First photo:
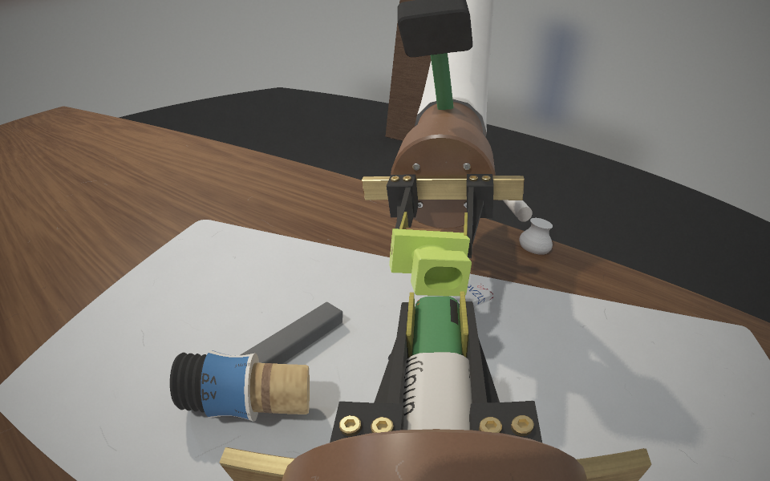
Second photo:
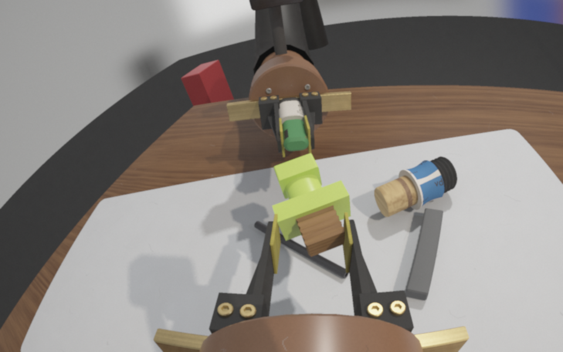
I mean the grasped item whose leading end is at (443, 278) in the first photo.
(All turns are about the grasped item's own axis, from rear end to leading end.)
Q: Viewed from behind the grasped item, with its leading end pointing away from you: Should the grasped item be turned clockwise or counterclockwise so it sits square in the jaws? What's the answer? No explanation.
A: clockwise
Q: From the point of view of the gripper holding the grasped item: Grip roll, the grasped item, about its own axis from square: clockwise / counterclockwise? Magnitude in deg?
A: counterclockwise, 8°
